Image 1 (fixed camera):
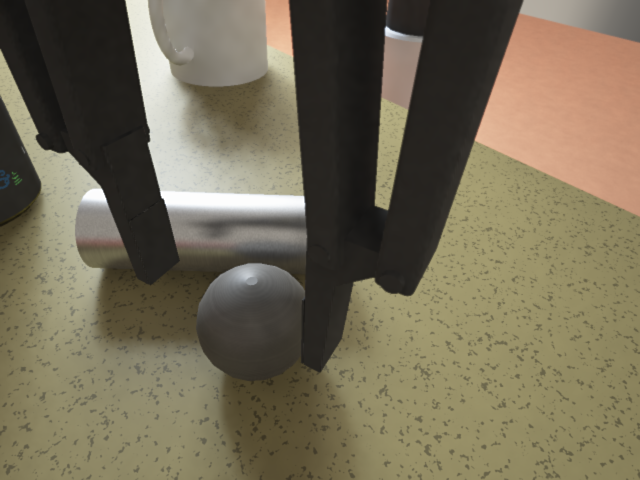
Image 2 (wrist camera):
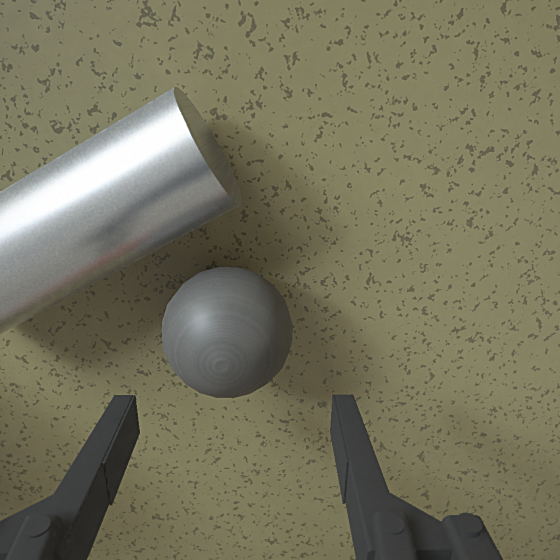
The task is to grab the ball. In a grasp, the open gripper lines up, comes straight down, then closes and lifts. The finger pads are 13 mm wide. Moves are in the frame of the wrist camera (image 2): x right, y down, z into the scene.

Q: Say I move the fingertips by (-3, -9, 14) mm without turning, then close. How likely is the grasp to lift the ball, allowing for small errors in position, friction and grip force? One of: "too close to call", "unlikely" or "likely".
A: too close to call

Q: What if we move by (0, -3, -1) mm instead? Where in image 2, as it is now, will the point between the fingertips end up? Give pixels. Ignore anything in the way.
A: (234, 402)

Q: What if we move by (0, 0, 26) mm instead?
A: (242, 392)
